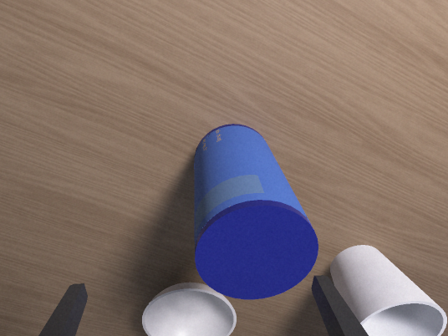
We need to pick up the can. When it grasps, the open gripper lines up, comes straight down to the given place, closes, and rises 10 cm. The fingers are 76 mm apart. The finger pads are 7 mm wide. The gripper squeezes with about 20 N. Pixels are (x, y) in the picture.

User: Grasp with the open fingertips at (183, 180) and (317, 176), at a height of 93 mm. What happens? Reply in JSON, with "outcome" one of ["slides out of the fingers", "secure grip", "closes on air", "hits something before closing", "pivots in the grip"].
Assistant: {"outcome": "slides out of the fingers"}
